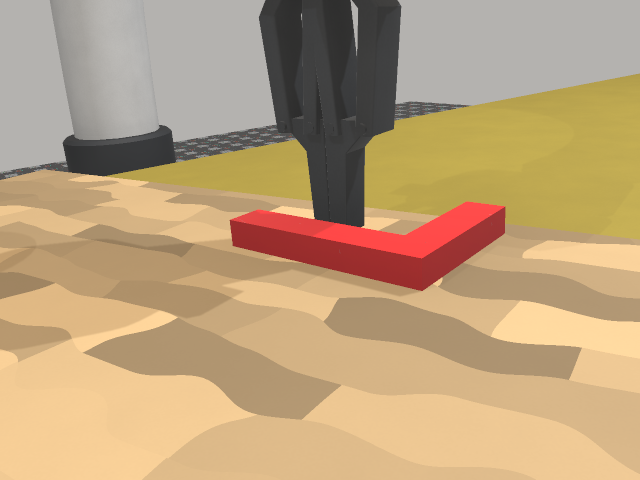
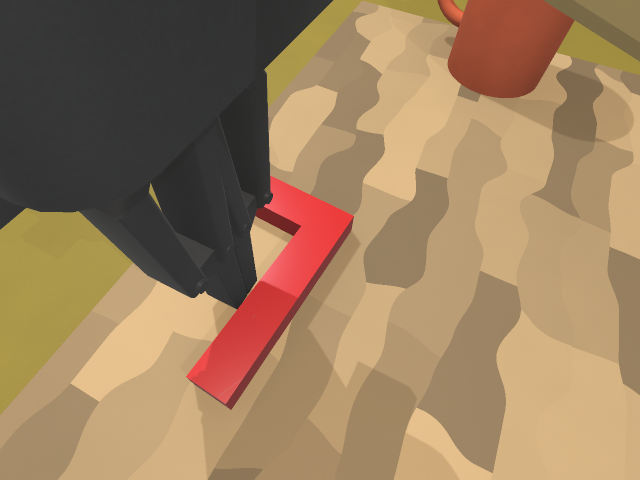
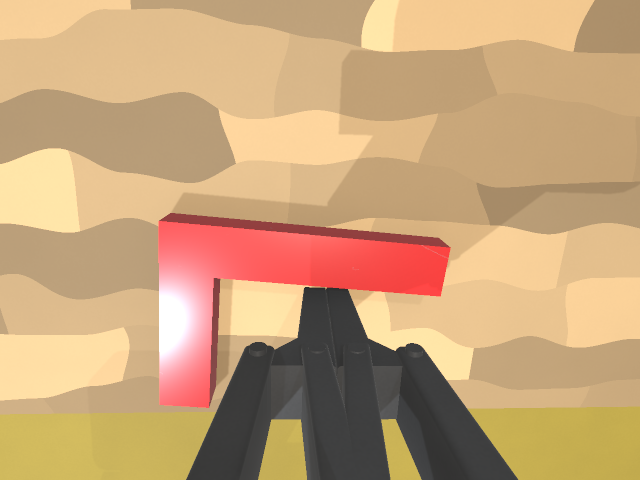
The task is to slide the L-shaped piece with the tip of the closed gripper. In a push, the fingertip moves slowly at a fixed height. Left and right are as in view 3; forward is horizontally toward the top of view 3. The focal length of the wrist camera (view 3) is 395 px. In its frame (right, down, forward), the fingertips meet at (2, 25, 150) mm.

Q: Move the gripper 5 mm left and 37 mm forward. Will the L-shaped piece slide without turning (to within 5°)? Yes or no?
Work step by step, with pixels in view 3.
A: The push goes from (325, 307) to (310, 211).
In view 3, it goes mostly up.
The center of mass is at (263, 283).
The push's line passes right of the center of mass.
Pushing up, right of the center of mass, turns it counterclockwise.
Answer: No

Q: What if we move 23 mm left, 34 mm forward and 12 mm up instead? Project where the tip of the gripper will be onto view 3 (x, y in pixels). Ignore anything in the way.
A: (257, 229)

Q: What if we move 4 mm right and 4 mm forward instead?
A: (334, 298)
